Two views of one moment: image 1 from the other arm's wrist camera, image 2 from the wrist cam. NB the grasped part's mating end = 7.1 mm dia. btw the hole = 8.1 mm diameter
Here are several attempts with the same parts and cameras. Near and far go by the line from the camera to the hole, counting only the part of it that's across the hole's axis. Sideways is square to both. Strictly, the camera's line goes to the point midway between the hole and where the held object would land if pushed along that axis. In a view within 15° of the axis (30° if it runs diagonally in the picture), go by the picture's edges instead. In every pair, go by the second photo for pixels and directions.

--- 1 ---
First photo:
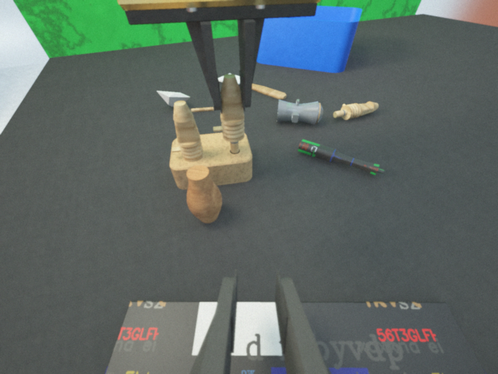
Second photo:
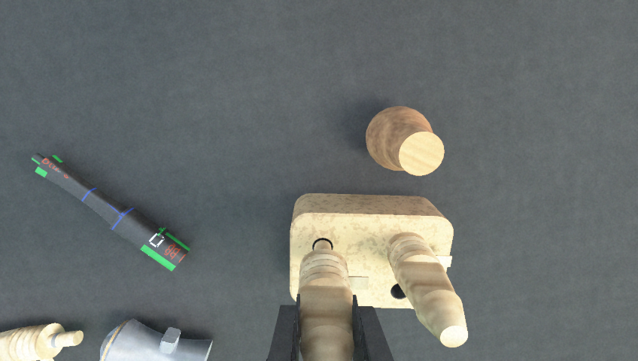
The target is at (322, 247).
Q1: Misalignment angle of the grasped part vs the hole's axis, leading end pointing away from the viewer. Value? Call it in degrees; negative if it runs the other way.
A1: 0
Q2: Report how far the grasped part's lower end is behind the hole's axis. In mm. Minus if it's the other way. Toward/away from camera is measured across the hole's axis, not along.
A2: 0
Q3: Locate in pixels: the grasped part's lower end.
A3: (322, 247)
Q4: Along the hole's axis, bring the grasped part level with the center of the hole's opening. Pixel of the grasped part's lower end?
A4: (322, 247)
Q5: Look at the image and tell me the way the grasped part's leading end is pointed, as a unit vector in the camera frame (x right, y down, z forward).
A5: [0.00, -0.30, 0.95]
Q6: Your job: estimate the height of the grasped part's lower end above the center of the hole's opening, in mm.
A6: 0 mm

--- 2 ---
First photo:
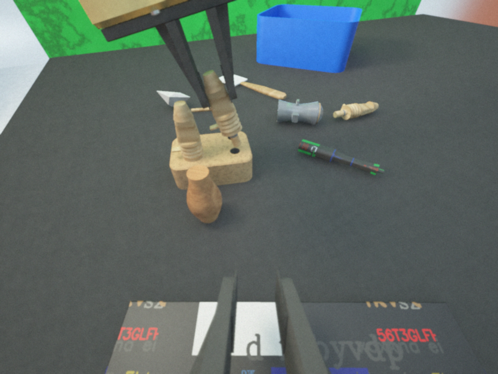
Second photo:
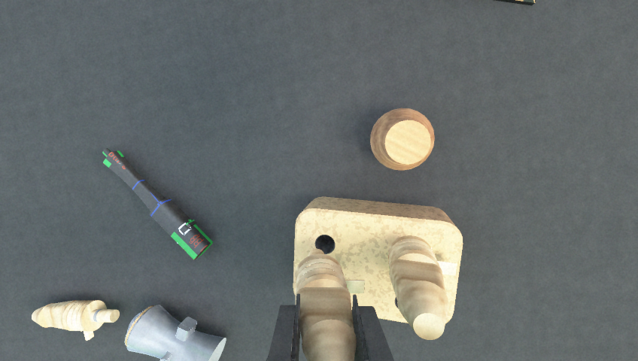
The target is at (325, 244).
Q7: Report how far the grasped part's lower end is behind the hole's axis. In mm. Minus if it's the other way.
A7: 5
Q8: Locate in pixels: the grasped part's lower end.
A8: (316, 256)
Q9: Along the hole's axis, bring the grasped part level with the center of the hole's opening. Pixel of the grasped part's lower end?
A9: (317, 253)
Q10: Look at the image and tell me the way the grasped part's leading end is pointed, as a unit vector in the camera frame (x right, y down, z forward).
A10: [-0.06, -0.20, 0.98]
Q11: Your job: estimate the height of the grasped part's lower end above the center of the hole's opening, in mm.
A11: 3 mm

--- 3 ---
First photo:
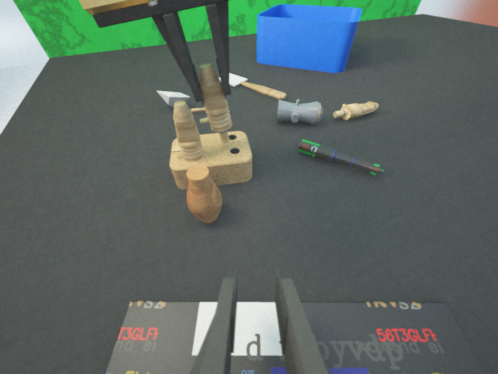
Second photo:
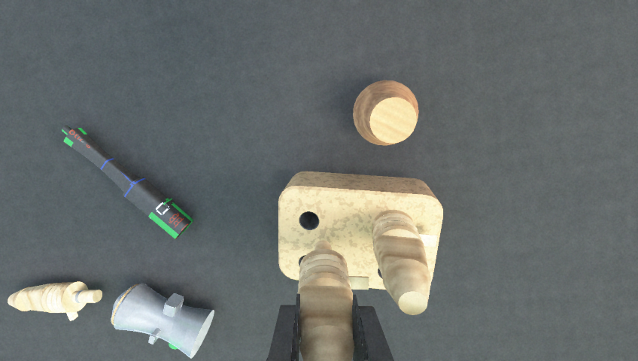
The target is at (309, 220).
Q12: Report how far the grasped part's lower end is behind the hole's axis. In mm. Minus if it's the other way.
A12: 8
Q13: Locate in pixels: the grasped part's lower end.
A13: (322, 247)
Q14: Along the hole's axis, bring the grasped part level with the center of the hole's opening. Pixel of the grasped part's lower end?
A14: (323, 241)
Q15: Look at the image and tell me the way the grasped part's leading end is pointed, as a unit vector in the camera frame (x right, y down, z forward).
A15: [0.00, -0.30, 0.95]
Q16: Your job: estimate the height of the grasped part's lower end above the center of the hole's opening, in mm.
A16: 5 mm

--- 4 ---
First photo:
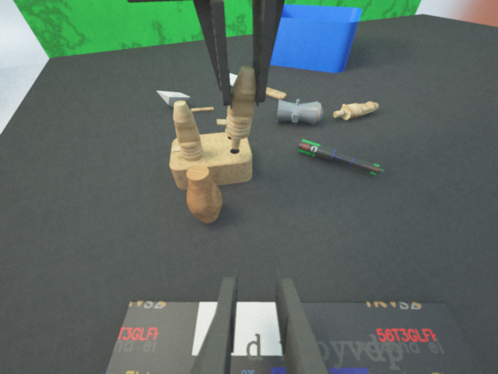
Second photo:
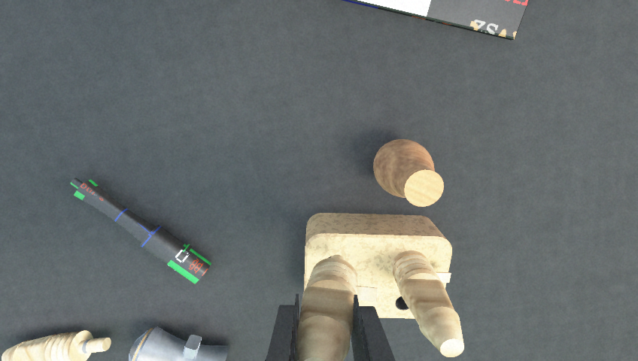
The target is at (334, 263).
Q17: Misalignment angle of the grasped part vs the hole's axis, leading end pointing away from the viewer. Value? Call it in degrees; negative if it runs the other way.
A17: 11
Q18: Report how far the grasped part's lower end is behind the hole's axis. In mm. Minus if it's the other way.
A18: -8
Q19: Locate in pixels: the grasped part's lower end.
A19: (337, 262)
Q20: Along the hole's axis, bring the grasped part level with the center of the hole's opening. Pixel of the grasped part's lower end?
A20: (335, 248)
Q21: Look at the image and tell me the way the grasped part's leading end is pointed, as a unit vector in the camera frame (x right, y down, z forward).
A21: [0.15, -0.14, 0.98]
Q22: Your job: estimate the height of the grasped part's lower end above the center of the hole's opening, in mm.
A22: 11 mm
